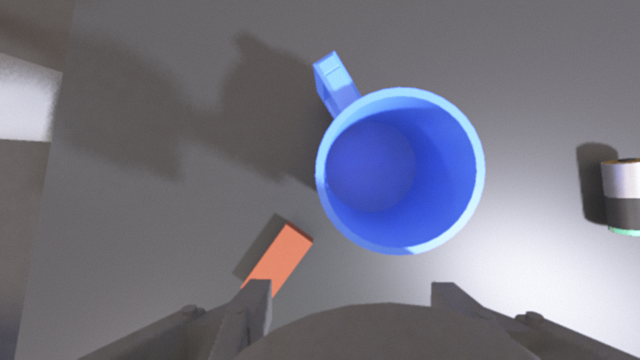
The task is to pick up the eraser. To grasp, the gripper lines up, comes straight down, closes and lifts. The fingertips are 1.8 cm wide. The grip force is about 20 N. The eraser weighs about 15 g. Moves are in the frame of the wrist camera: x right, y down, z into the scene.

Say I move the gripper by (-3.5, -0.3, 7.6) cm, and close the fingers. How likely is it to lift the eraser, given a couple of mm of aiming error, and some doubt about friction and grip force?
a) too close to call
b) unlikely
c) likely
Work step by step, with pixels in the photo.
Open fingertips: (240, 249) and (336, 250)
Their height above the table: 2.7 cm
Way in: clear.
Between the pads: nothing. They close 1.3 cm short of it.
Answer: b

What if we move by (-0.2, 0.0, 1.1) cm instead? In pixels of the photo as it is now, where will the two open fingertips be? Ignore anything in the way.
(271, 289) and (416, 292)

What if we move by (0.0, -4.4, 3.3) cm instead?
(282, 191) and (406, 192)

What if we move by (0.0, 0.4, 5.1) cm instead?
(286, 270) and (396, 272)

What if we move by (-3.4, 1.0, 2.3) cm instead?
(211, 300) and (343, 303)

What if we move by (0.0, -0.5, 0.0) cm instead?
(271, 287) and (430, 290)

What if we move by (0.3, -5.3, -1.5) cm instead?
(273, 172) and (455, 173)

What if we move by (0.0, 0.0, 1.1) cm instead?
(276, 289) and (421, 291)

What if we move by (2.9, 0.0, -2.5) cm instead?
(347, 332) and (551, 336)
